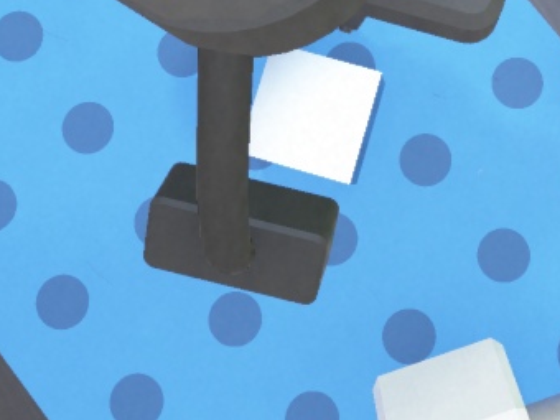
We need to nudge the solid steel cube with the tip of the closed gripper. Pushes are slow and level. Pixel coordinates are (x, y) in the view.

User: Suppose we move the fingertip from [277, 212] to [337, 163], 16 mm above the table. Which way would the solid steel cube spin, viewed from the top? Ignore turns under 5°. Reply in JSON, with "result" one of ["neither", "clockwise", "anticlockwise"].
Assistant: {"result": "anticlockwise"}
